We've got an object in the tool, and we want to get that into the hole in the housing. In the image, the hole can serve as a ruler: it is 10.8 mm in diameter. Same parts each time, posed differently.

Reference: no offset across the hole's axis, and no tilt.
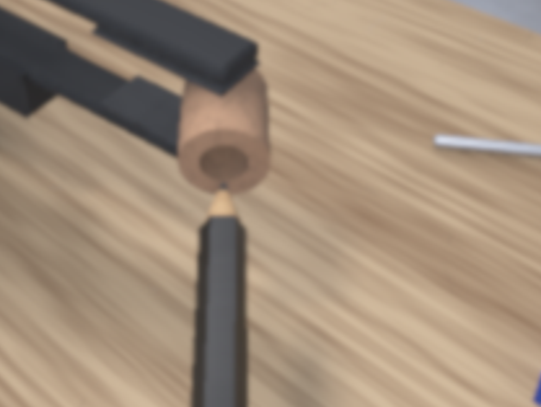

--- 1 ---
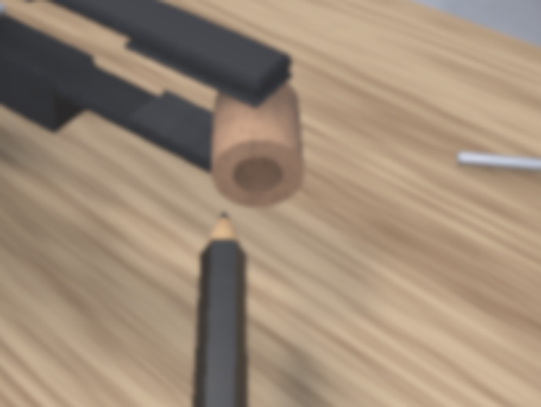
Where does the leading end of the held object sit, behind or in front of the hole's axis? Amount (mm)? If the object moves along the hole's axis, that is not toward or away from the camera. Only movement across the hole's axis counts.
Behind, 7.1 mm

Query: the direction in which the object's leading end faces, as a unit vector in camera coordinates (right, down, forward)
[0.00, -0.66, 0.75]
